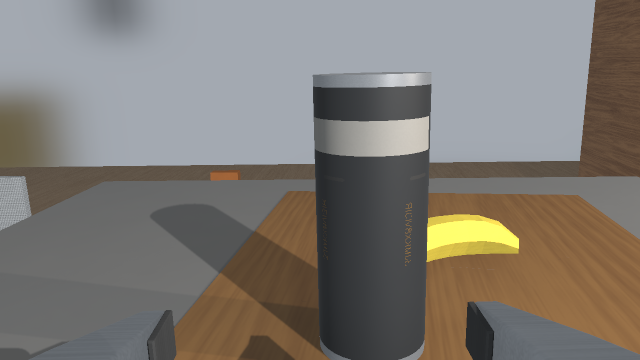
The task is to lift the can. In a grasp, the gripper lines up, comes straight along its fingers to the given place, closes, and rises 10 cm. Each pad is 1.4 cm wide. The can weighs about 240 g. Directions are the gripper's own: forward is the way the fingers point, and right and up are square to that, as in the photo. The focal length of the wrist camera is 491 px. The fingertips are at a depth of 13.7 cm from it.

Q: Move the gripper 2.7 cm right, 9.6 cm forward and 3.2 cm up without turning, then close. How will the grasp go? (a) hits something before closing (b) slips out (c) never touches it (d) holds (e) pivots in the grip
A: d

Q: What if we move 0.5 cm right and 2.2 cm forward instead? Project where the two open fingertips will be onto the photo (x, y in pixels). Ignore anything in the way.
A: (210, 295) and (462, 288)

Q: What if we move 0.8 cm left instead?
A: (145, 332) and (436, 324)
